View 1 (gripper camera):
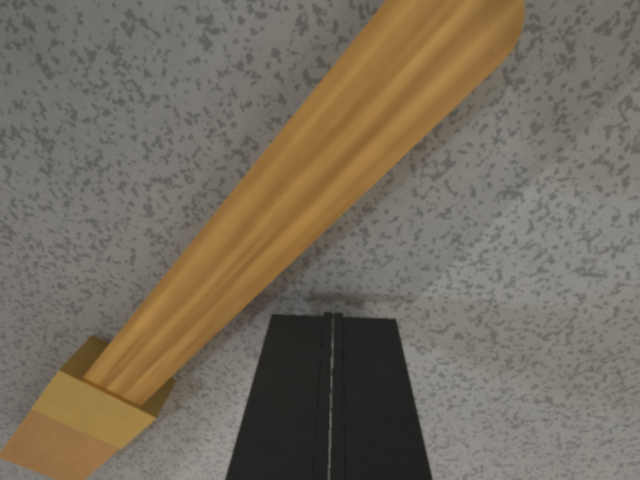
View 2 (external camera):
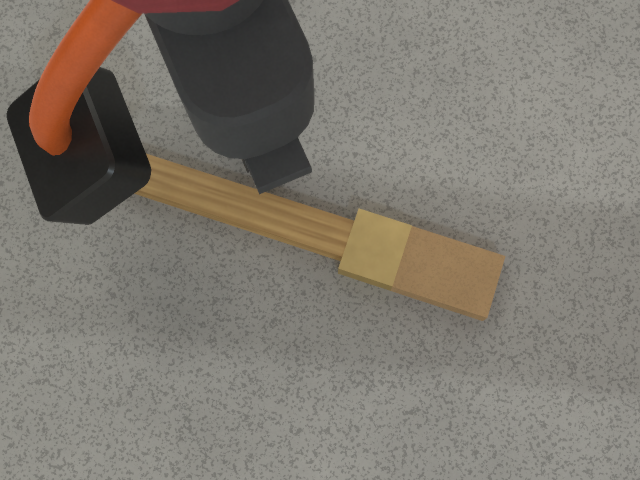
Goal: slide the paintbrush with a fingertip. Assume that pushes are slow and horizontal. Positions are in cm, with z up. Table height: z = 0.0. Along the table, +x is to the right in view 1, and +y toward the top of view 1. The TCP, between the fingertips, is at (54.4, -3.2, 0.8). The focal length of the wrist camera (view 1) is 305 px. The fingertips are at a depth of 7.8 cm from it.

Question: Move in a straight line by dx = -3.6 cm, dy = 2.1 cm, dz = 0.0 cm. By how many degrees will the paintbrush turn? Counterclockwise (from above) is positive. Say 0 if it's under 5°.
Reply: 19

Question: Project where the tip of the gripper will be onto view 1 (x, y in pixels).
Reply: (177, 258)
